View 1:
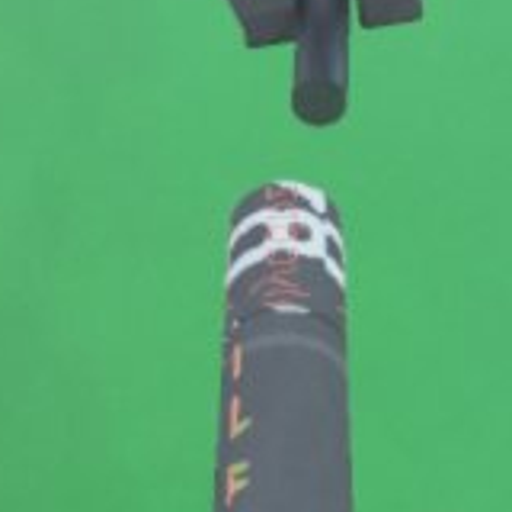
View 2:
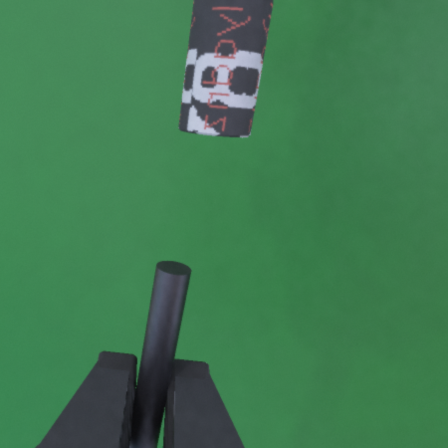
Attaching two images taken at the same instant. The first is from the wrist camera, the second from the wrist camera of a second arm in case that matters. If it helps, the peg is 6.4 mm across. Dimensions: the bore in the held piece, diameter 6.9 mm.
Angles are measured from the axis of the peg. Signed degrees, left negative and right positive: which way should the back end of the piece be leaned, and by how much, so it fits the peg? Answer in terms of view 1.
-2°
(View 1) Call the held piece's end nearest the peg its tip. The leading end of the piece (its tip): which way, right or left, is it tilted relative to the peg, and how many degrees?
Left, 2°
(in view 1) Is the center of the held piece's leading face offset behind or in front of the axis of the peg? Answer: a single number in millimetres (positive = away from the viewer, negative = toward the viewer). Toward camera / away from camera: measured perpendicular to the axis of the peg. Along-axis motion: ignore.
-0.9
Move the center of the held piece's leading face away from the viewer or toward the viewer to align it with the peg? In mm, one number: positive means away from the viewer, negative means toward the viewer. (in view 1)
0.9
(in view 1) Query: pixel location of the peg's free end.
[319, 102]
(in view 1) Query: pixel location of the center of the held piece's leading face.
[286, 226]
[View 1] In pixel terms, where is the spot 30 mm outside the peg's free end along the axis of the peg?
[309, 272]
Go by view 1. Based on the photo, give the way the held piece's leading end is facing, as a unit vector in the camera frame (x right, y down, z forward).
[0.04, -0.66, 0.75]
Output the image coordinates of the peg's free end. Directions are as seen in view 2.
[173, 267]
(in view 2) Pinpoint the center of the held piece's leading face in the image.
[213, 133]
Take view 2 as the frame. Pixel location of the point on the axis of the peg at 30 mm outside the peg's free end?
[205, 93]
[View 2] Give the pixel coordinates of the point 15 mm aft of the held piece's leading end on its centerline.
[228, 28]
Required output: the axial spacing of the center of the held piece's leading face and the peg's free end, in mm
24.2 mm
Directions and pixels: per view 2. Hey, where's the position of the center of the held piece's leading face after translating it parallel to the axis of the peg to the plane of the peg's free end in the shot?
[186, 272]
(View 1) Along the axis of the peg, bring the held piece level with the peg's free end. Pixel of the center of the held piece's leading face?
[296, 94]
